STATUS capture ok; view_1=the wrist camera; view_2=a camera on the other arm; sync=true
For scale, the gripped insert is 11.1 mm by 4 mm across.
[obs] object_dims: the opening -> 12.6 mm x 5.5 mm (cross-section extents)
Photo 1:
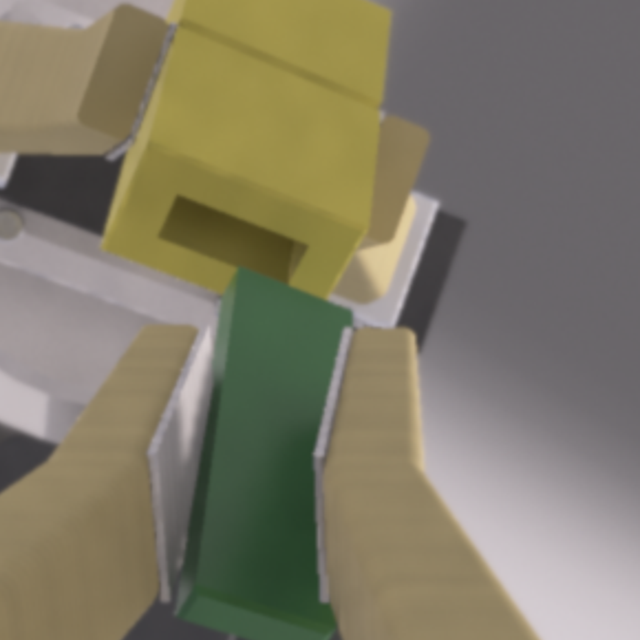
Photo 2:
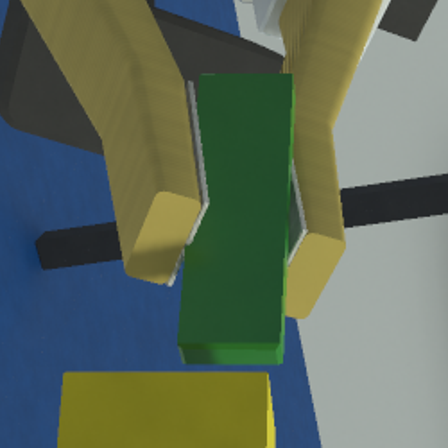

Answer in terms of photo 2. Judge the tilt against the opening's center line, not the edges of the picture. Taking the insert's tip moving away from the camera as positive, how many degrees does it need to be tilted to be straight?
3°
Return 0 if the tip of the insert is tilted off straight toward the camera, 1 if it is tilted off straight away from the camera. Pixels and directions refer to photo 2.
0
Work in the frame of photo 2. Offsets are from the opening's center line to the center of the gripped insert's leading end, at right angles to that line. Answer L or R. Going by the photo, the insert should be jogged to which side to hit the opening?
L
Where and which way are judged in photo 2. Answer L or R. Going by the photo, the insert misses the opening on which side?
R
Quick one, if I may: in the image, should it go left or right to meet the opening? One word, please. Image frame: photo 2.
left
